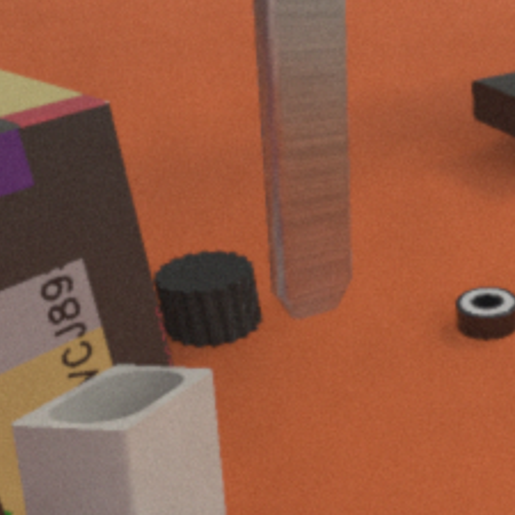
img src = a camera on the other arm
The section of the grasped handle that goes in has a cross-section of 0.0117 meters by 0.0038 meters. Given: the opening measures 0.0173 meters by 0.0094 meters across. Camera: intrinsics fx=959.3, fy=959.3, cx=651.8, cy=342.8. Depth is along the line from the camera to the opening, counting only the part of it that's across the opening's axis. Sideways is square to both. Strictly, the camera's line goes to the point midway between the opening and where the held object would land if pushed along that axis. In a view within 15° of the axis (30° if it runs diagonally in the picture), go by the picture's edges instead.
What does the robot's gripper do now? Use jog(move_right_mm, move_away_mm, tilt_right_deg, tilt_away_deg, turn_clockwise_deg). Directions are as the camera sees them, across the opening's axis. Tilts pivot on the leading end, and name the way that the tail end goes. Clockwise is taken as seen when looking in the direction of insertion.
jog(-22.5, -19.3, 0, 10, -37)
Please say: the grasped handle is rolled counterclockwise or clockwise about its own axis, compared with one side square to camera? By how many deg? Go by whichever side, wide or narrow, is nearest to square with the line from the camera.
Counterclockwise, 33 degrees
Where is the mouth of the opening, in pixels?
(120, 394)
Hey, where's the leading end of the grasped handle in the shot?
(314, 311)
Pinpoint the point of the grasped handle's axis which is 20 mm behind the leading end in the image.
(307, 169)
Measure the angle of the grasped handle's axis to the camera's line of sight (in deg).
66 degrees
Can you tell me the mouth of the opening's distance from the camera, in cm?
12.2 cm
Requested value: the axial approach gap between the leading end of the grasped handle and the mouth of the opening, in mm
3 mm
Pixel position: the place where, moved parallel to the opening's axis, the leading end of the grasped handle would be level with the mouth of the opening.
(315, 332)
